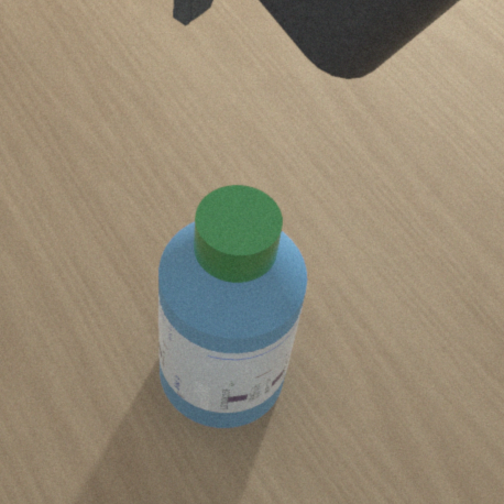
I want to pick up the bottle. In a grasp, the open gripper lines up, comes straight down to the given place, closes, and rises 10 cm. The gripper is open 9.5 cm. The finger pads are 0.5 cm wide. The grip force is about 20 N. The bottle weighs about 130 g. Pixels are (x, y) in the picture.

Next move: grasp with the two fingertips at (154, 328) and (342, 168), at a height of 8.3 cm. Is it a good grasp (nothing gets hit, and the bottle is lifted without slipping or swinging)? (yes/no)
yes
